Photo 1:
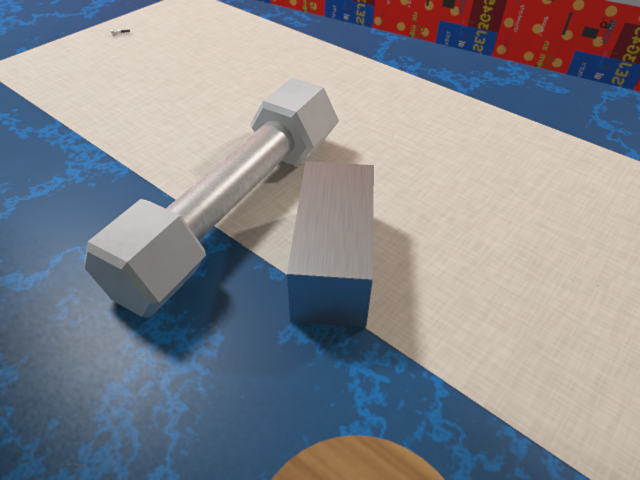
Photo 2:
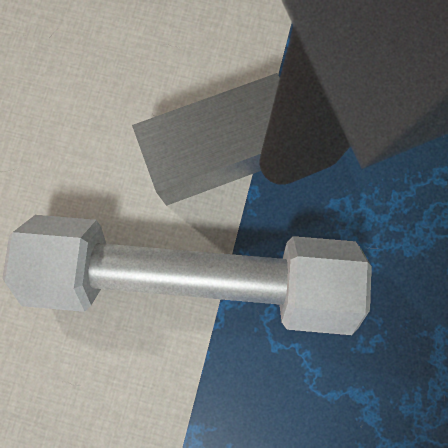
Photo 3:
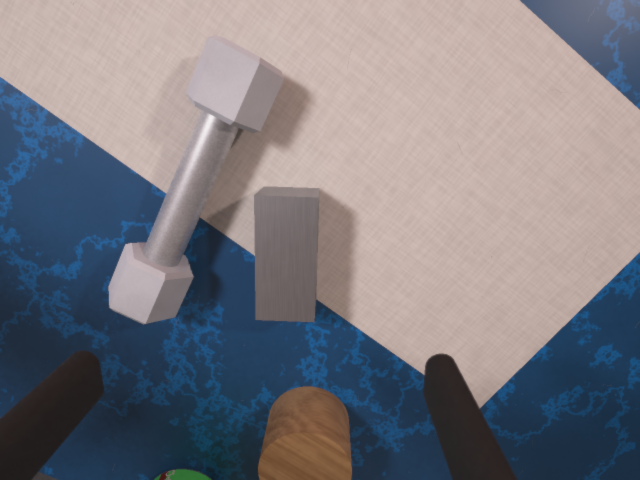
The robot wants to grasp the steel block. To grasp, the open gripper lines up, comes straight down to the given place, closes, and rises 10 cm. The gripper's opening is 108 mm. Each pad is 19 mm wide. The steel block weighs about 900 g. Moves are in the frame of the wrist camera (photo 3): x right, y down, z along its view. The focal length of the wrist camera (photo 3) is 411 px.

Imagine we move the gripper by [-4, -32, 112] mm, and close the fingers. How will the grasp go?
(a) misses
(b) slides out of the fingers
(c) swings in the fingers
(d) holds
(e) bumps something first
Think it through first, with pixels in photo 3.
Open fingertips: [194, 262] and [370, 263]
Their height above the table: 40 mm
Way in: clear.
Between the pads: nothing. They close 3 mm short of it.
Answer: a
